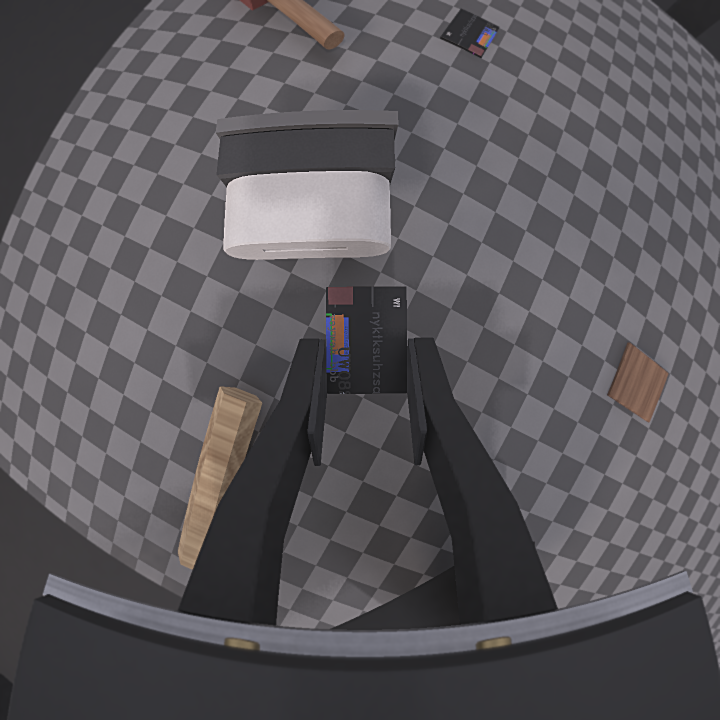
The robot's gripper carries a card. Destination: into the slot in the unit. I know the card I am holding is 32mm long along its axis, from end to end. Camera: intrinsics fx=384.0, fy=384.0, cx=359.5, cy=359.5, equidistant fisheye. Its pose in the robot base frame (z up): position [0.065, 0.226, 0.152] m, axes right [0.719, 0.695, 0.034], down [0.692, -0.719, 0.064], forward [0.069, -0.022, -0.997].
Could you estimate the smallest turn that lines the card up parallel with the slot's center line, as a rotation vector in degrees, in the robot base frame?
[0, 0, 0]
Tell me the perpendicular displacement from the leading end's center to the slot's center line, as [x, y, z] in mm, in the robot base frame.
[-13.1, -12.9, -0.3]
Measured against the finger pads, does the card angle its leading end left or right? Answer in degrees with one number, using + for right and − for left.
0
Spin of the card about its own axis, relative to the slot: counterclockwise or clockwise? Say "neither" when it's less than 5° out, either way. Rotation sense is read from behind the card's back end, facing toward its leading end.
neither
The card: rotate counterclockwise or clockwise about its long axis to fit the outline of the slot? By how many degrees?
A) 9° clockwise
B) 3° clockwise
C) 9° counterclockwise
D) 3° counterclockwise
B
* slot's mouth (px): x=305, y=249
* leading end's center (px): x=366, y=286
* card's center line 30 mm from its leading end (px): x=367, y=386
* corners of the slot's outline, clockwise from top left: x=263, y=249, x=346, y=247, x=346, y=249, x=265, y=251
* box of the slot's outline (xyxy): [263, 247, 346, 251]
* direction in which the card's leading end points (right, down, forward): [-0.01, -1.00, -0.06]
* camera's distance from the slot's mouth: 11.8 cm
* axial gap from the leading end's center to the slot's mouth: 11.9 mm
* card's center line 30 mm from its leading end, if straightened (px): x=367, y=386
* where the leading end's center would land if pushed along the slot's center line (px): x=365, y=248
